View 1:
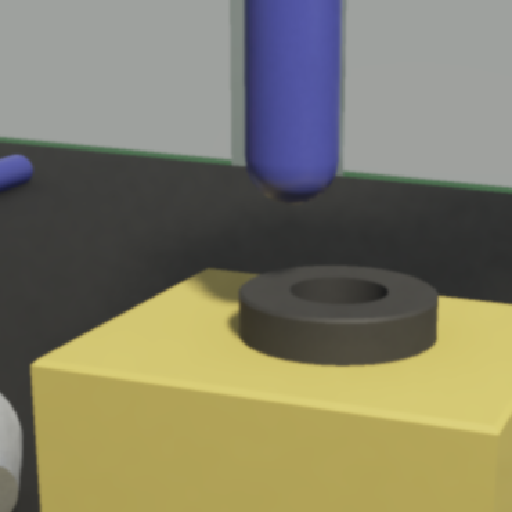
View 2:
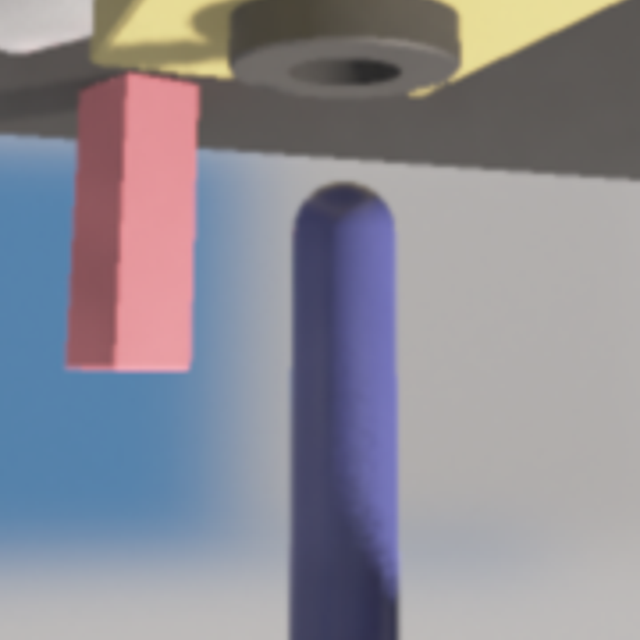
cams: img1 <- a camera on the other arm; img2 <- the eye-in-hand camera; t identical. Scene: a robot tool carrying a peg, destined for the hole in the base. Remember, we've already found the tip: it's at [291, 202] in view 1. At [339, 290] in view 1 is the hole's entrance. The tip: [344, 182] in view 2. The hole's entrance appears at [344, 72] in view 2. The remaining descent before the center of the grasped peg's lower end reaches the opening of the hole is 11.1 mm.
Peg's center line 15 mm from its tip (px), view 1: [292, 77]
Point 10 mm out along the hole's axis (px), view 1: [340, 212]
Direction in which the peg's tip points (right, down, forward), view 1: [-0.04, 0.94, 0.34]
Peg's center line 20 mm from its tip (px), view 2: [344, 367]
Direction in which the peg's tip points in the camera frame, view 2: [0.00, -0.97, 0.23]
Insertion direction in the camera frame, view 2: [0.00, -0.97, 0.23]
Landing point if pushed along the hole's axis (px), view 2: [344, 85]
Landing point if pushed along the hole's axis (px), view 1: [291, 289]
